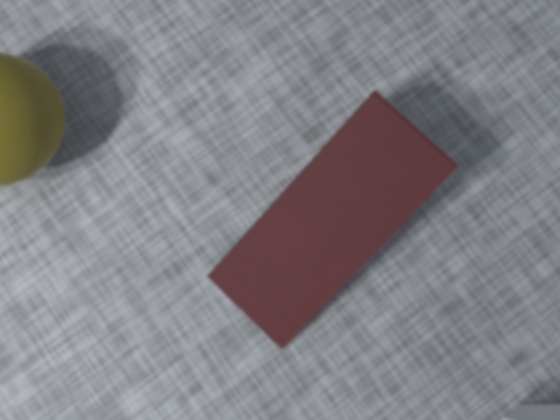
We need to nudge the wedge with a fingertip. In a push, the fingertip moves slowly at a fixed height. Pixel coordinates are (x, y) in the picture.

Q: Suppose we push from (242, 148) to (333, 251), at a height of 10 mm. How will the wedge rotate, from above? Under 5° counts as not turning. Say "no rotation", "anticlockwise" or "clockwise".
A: anticlockwise
